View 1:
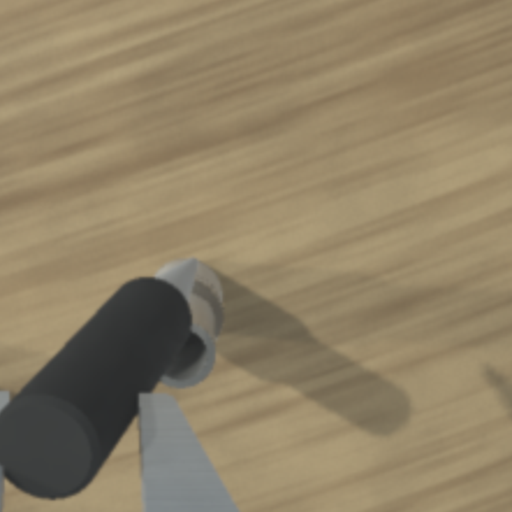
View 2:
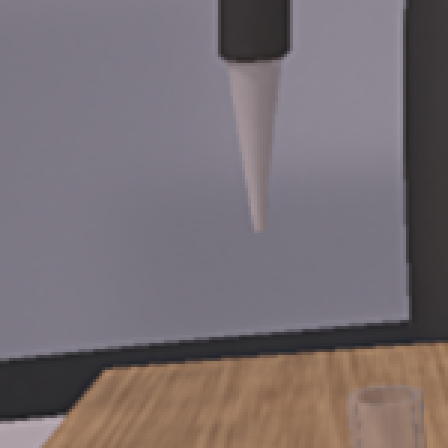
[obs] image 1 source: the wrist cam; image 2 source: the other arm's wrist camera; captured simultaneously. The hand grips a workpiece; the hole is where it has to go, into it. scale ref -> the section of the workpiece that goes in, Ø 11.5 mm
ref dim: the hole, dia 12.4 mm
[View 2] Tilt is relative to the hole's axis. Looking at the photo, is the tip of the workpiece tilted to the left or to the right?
To the left.

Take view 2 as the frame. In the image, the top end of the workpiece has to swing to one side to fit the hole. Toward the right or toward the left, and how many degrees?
Toward the left, 2°

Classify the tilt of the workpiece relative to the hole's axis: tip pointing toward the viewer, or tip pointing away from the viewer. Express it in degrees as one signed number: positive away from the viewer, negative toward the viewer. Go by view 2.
12

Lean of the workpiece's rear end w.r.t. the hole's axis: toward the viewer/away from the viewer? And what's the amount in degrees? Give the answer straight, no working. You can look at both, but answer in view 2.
12° toward

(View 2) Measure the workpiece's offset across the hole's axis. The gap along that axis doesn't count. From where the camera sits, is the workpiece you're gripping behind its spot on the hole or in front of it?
Behind

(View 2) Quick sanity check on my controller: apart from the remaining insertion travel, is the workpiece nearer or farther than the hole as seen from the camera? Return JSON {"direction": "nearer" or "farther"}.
{"direction": "farther"}

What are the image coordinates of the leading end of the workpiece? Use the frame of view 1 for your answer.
(193, 263)

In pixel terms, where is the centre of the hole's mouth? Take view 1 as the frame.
(180, 354)

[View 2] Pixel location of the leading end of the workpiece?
(259, 230)

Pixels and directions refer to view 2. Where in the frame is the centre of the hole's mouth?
(384, 395)

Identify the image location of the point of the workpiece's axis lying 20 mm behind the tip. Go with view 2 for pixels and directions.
(256, 139)

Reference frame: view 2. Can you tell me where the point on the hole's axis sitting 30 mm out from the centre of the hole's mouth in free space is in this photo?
(375, 255)

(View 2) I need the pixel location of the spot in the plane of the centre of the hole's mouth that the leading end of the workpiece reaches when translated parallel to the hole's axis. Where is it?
(273, 389)

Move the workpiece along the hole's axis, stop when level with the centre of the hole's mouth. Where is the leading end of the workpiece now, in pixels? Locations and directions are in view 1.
(194, 239)

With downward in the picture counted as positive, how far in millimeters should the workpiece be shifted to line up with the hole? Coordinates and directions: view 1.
+27.1 mm

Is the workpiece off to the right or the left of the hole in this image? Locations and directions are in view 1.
The right

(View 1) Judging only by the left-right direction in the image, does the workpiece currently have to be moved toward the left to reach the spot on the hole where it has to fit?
Yes
